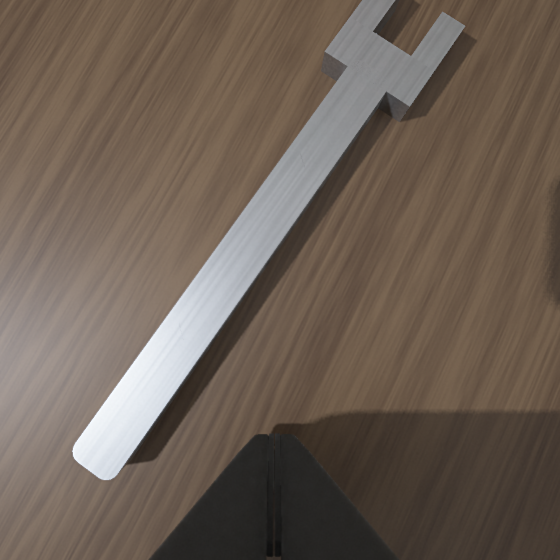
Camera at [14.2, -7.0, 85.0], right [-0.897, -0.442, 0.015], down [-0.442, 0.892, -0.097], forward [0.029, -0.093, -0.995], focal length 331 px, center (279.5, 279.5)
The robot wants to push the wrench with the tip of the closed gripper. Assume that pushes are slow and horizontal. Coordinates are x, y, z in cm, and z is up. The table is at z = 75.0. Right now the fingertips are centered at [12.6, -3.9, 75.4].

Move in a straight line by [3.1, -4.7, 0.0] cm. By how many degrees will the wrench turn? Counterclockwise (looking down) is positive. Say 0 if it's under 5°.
-10
